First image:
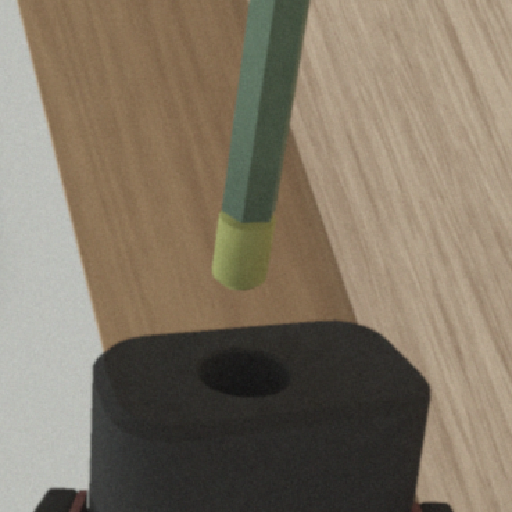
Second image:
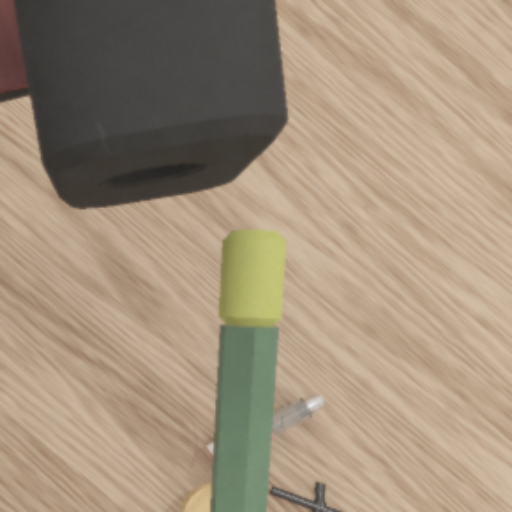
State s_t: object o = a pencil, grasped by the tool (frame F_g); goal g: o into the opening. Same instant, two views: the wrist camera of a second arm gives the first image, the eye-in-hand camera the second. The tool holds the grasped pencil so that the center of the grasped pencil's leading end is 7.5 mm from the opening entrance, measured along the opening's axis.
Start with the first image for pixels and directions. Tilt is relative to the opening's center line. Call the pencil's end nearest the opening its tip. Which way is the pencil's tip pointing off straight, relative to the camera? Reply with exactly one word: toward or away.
away
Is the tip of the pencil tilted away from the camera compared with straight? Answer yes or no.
yes
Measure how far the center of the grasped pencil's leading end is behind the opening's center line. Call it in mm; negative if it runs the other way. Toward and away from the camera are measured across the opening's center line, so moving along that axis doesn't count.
11
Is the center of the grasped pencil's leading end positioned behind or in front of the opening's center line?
Behind
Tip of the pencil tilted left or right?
Left
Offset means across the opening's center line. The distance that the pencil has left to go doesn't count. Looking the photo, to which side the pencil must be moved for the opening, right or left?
Right
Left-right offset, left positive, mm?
2 mm
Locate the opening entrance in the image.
(244, 371)
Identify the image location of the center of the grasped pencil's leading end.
(238, 279)
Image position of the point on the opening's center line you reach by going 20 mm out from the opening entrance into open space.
(257, 220)
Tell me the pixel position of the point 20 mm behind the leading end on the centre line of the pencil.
(258, 145)
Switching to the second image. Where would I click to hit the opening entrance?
(152, 176)
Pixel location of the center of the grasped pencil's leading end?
(254, 231)
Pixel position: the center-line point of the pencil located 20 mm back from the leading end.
(244, 403)
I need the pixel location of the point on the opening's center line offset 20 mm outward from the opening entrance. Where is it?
(178, 355)
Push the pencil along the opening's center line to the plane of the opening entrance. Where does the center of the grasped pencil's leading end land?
(246, 163)
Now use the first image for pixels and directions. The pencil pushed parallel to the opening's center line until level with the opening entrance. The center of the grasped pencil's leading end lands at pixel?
(234, 330)
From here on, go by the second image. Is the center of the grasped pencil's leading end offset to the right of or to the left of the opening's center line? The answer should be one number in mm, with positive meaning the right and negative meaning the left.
11
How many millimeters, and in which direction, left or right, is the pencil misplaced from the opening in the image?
11 mm, right
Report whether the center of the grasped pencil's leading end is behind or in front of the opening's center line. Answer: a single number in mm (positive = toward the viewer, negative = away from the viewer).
-4
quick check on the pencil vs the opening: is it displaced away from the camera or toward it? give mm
away from the camera, 4 mm
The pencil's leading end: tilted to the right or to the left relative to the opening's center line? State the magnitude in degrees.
11° right
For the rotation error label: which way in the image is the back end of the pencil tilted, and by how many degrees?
Left, 11°
